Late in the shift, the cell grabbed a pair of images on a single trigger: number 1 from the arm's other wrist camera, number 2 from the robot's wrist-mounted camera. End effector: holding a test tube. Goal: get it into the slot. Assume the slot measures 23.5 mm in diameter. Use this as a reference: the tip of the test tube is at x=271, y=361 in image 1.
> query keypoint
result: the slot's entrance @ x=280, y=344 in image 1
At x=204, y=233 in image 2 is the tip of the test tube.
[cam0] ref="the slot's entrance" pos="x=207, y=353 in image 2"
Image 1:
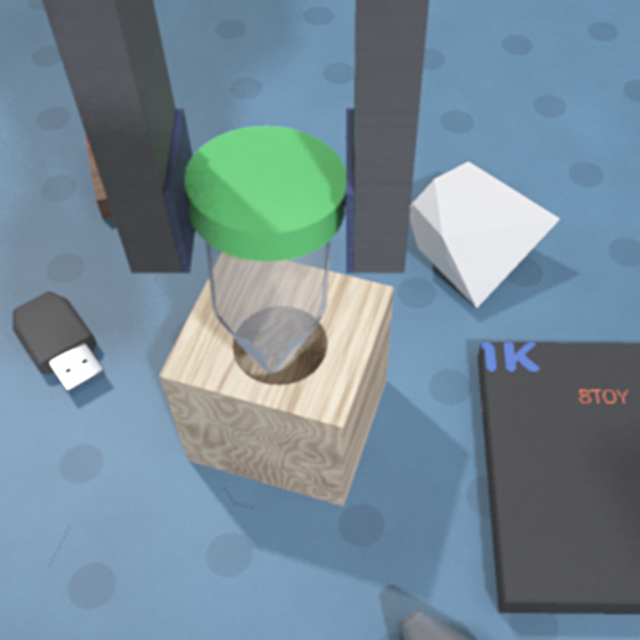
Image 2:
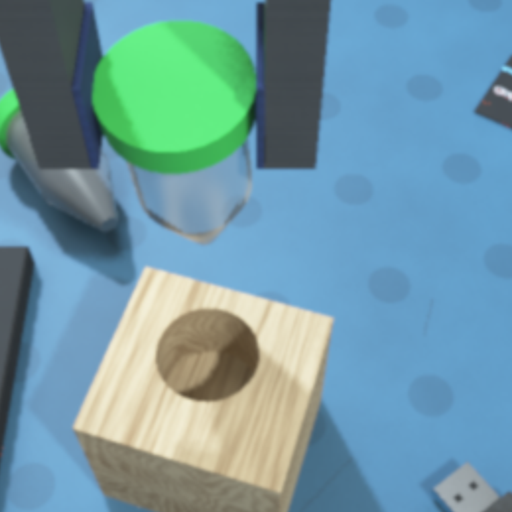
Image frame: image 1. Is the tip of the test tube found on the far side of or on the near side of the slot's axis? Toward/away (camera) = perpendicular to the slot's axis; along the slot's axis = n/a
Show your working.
Image 1: tip at x=271, y=361, slot at x=280, y=344
Image 2: tip at x=204, y=233, slot at x=207, y=353
Let g be the gap along the axis, d the offset away from image 1's camera, and s the offset to the right in image 1
s ≈ -2.4 mm
In image 1 it looks -3.4 mm out along the axis: 0.56 g + 0.83 d + 0.01 s = -3.4
In image 2 it looks 25.7 mm out along the axis: 0.45 g - 0.89 d - 0.02 s = 25.7
Solving: g = 21.0 mm, d = -18.2 mm
Final answer: Near side
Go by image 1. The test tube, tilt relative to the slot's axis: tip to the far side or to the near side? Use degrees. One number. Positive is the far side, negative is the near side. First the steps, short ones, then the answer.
Tip at x=271, y=361
50 mm back along its center line: x=266, y=181
If it were straight, that would be at x=250, y=199
The difference has a component of 17.9 px to the far side
At about 4.37 px/mm, that's 17.9 / 4.37 = 4.1 mm
Its top leans asin(4.1 / 50) = 5° that way, so its tip points to the near side
Final answer: -5
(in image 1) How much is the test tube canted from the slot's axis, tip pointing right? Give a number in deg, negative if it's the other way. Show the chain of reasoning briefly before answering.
Tip at x=271, y=361
50 mm back along its center line: x=266, y=181
If it were straight, that would be at x=250, y=199
The difference has a component of 18.5 px right
At about 5.96 px/mm, that's 18.5 / 5.96 = 3.1 mm
Its top leans asin(3.1 / 50) = 4° that way, so its tip points left
Final answer: -4
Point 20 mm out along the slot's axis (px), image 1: x=274, y=295
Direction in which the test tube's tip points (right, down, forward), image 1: [-0.05, 0.61, 0.79]
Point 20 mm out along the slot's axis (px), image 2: x=203, y=309
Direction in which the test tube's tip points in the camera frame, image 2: [0.05, 0.46, 0.88]
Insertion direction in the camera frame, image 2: [0.00, 0.54, 0.84]
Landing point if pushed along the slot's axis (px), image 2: x=209, y=283
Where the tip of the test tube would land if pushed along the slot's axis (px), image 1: x=277, y=409
